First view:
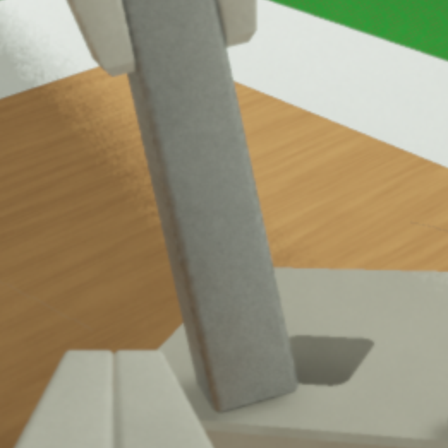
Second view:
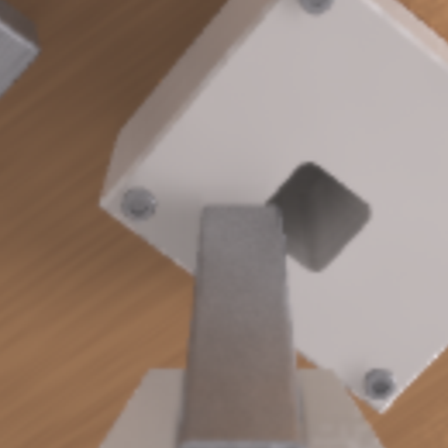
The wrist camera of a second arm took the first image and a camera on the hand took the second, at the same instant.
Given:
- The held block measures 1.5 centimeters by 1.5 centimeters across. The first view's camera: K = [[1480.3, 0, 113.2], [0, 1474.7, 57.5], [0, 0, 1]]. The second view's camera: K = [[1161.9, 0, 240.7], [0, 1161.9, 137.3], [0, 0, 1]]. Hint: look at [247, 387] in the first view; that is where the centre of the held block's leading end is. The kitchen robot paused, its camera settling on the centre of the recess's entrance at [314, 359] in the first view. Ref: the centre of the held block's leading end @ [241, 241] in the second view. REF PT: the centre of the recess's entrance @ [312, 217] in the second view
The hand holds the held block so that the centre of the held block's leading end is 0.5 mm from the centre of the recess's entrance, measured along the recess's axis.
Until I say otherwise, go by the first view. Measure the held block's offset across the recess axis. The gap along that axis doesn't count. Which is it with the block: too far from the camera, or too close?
Too close to the camera, 7.1 mm.
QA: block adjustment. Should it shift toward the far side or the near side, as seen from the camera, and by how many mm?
Far side, 7.1 mm
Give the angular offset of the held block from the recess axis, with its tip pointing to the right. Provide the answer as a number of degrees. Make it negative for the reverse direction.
1
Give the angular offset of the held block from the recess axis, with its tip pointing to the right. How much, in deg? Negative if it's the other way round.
1
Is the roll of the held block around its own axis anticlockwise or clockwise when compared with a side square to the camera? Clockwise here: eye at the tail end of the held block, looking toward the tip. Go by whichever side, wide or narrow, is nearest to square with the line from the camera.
anticlockwise
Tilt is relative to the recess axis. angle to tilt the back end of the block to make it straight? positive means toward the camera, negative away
+2°
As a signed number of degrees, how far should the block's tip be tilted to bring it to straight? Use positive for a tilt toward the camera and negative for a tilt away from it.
-2°
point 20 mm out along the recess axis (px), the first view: [295, 254]
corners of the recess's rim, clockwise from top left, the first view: [287, 334], [378, 338], [344, 387], [248, 380]
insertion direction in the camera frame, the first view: [0.20, 0.95, 0.23]
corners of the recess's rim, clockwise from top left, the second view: [307, 155], [378, 211], [317, 277], [246, 224]
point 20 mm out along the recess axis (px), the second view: [320, 261]
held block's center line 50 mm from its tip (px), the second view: [241, 361]
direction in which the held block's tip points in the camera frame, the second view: [0.00, -0.27, 0.96]
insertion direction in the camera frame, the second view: [-0.01, -0.31, 0.95]
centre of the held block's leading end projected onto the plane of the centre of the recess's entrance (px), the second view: [241, 239]
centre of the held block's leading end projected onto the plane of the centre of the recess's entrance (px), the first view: [247, 390]
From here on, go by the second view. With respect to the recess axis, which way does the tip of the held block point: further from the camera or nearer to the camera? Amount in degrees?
further, 3°
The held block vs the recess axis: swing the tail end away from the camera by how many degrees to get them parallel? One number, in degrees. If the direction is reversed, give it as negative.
3
